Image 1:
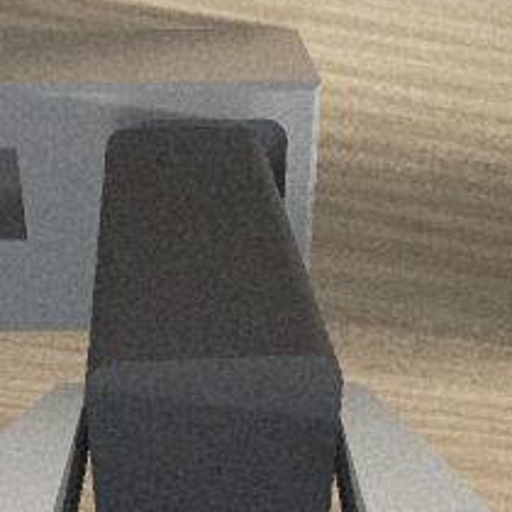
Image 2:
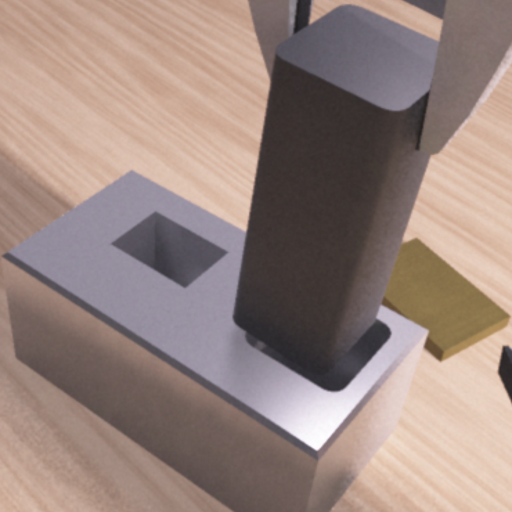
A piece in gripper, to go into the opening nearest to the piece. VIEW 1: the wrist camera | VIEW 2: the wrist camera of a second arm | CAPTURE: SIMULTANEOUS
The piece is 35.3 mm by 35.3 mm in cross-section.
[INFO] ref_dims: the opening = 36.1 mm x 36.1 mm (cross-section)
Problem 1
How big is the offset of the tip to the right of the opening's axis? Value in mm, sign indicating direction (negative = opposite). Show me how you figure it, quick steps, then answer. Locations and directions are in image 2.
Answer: Tip at (305, 316), opening at (318, 334)
Gap along the axis ≈ 3.9 mm
Pushed straight in, it lands at (303, 325)
Its miss has a component of 16.8 px left
Scale that way ≈ 3.2 px/mm
Offset = 16.8 / 3.2 = 5.2 mm
Final answer: -5.2

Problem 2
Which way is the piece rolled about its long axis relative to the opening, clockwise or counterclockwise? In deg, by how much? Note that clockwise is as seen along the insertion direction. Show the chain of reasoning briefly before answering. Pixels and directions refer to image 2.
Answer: Across its tip, its midline runs from (259, 288) to (352, 345)
Matched to the opening, that would run from (259, 288) to (352, 345)
So it's rolled about 0°
Final answer: 0°

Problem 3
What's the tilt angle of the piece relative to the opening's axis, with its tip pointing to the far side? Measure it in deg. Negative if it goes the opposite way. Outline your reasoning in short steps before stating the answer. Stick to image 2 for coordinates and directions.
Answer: If it were straight, the piece would be seen about 45° from end-on
It's seen about 43° from end-on
Its back end leans 45 - 43 = 2° to the near side, so its tip points to the far side
Final answer: 2

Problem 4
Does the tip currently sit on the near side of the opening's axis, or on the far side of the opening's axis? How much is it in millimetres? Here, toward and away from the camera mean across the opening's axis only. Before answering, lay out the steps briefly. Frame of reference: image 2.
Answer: Image 2: tip at (305, 316), opening at (318, 334)
Image 1: tip at (184, 200), opening at (209, 193)
Let g be the gap along the axis, d the offset away from image 2's camera, and s the offset to the right in image 2
s ≈ -5.3 mm
In image 2 it looks 4.4 mm out along the axis: 0.7 g + 0.72 d + 0.01 s = 4.4
In image 1 it looks 1.3 mm out along the axis: 0.38 g - 0.86 d - 0.35 s = 1.3
Solving: g = 3.9 mm, d = 2.4 mm
Final answer: far side, 2.4 mm

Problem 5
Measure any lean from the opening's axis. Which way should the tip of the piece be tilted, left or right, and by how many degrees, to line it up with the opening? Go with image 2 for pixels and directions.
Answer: Right, 2 degrees

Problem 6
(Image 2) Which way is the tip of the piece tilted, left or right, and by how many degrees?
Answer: Left, 2 degrees
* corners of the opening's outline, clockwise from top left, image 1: (129, 119), (288, 118), (281, 260), (136, 262)
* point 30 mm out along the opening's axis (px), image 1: (212, 249)
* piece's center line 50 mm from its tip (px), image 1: (197, 308)
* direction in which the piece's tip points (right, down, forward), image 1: [-0.07, -0.52, 0.85]
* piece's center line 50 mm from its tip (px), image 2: (335, 193)
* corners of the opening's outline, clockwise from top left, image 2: (238, 338), (302, 277), (397, 329), (337, 398)
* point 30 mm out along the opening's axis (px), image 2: (333, 263)
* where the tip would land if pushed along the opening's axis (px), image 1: (184, 193)

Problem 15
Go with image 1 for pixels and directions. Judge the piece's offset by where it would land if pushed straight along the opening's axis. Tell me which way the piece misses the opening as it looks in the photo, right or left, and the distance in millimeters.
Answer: Left, 5.8 millimeters

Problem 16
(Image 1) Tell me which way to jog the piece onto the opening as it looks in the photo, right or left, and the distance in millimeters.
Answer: Right, 5.8 millimeters
